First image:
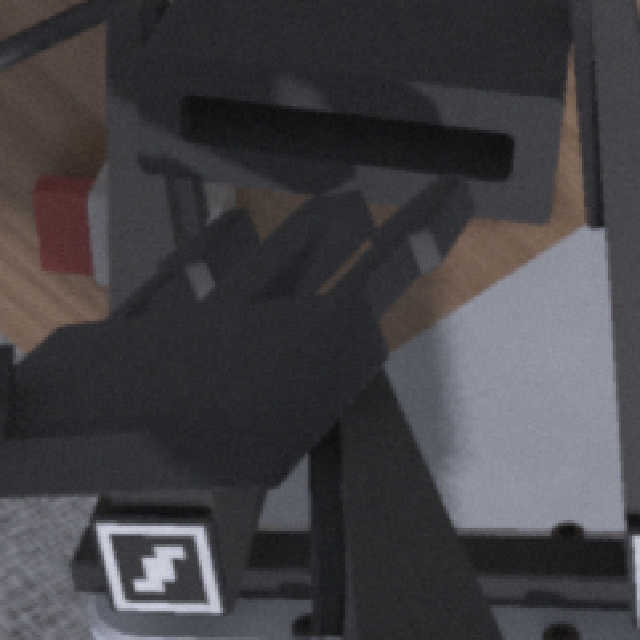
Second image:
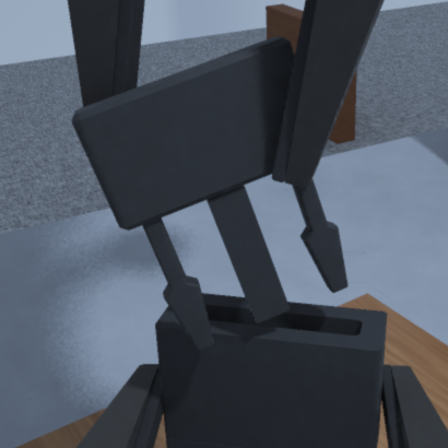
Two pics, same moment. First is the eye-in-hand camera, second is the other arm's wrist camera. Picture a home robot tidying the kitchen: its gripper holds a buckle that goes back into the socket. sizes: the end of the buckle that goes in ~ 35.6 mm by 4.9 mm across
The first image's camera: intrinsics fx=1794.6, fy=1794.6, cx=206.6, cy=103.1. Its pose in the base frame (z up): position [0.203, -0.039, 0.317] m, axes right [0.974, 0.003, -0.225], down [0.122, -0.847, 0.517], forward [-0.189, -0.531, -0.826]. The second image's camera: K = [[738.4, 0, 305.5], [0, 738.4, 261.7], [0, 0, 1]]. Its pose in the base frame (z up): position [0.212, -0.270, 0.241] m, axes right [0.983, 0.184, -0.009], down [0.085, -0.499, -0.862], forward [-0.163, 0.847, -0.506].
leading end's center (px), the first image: [344, 211]
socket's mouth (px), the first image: [343, 138]
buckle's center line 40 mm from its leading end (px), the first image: [144, 410]
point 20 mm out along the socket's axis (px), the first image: [312, 232]
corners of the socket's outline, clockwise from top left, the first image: [179, 93], [516, 133], [510, 184], [179, 142]
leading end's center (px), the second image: [271, 313]
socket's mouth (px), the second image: [272, 319]
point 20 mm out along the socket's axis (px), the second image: [271, 231]
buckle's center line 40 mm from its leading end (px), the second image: [198, 122]
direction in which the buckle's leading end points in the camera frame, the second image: [0.31, 0.87, 0.39]
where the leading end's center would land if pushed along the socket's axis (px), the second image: [271, 335]
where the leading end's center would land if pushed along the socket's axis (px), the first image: [351, 188]

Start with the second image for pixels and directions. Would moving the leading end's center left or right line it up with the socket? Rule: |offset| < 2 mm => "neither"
neither

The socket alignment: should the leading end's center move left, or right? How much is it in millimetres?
right, 0.2 mm

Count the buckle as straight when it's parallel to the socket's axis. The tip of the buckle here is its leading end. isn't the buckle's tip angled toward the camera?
yes

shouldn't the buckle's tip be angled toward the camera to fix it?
no

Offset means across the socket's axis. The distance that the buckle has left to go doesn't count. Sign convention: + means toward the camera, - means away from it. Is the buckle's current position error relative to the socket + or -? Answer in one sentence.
The error is +.

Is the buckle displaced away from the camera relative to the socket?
No

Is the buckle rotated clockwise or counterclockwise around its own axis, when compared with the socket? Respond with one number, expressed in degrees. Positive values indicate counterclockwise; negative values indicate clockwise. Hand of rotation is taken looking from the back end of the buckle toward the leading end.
+27

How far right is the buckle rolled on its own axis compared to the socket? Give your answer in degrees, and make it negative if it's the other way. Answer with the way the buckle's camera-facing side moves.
+27

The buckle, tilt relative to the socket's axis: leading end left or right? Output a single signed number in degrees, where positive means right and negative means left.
+18

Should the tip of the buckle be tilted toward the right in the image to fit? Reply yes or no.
no

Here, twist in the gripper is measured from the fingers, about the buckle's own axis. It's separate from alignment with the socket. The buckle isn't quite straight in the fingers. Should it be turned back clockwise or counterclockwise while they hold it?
It should be turned back clockwise, 27 degrees.

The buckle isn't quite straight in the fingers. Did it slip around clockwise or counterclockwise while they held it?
It slipped around counterclockwise, 27 degrees.

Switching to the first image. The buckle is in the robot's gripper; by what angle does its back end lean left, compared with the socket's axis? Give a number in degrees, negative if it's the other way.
+18
